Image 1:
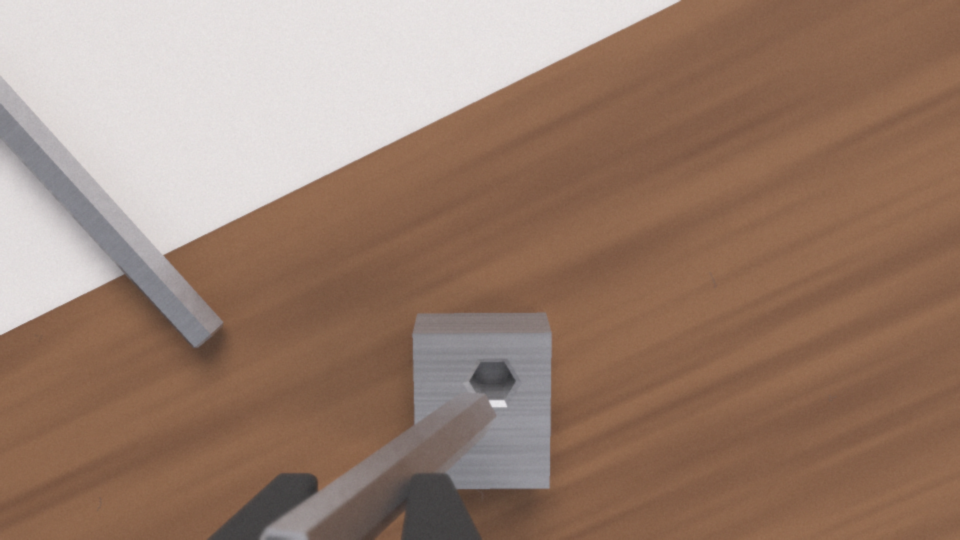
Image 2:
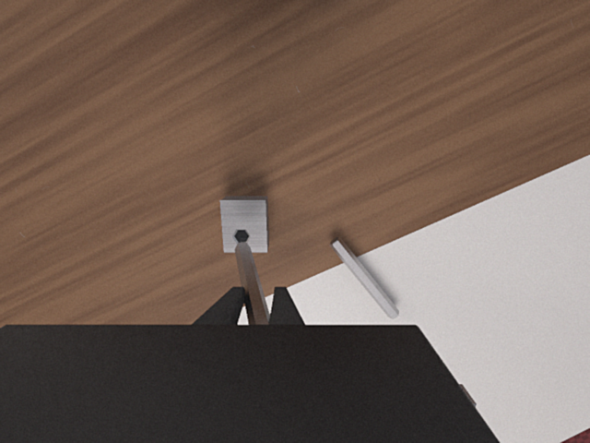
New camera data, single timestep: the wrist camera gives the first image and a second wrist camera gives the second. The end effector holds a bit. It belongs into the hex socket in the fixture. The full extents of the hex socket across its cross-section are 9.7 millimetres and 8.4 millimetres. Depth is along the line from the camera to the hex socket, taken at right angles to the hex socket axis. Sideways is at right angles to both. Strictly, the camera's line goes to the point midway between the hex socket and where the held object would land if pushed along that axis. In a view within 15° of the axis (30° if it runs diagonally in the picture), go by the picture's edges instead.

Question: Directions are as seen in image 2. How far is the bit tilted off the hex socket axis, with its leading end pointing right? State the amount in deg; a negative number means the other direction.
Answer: -18.0
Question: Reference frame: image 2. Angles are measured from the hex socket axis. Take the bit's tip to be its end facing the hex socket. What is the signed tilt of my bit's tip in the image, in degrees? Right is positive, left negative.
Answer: -18.0°
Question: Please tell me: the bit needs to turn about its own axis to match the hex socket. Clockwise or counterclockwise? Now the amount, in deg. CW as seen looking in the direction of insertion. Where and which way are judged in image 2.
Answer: counterclockwise, 0.4 degrees
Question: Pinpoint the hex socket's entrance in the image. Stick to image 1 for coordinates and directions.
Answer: (492, 382)
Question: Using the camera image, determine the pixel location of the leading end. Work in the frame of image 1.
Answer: (473, 413)
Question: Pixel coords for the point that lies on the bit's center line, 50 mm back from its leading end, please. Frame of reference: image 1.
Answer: (368, 499)
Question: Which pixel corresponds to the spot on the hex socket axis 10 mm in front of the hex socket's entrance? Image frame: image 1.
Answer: (493, 400)
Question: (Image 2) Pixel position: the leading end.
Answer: (242, 247)
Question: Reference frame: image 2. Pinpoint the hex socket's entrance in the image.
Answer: (241, 236)
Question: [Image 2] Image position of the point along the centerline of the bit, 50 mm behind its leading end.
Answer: (255, 304)
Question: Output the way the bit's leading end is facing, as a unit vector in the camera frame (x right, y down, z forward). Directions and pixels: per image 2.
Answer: [-0.27, -0.39, 0.88]
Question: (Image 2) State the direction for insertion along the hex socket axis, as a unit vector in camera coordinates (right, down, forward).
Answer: [0.00, -0.26, 0.97]
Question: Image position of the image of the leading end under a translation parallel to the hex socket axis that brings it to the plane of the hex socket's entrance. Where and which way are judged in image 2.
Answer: (247, 237)
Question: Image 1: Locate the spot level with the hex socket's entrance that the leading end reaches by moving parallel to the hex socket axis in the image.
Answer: (474, 379)
